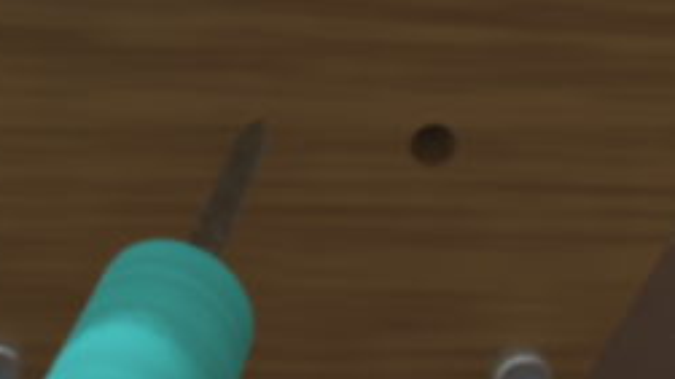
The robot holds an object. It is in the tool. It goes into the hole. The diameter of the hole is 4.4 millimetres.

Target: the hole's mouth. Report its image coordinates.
[433, 145]
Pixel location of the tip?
[261, 119]
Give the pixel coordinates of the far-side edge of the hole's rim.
[439, 165]
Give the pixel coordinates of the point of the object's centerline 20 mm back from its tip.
[204, 247]
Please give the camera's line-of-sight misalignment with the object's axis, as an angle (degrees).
31 degrees
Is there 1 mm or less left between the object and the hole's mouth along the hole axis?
Yes
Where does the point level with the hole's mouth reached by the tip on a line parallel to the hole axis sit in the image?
[260, 118]
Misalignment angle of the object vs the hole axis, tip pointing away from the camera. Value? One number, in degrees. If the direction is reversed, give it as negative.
7
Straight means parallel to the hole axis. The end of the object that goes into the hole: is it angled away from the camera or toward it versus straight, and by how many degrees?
Away from the camera, 7°
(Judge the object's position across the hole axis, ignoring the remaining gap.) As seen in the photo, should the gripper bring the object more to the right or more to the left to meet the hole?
It should bring it more to the right.
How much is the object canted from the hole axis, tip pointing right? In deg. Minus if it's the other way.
18
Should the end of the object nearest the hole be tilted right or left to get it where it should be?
left
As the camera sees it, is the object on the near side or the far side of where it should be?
the near side
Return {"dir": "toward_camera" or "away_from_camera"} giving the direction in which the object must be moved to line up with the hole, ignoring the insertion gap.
{"dir": "away_from_camera"}
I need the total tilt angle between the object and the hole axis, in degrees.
19 degrees
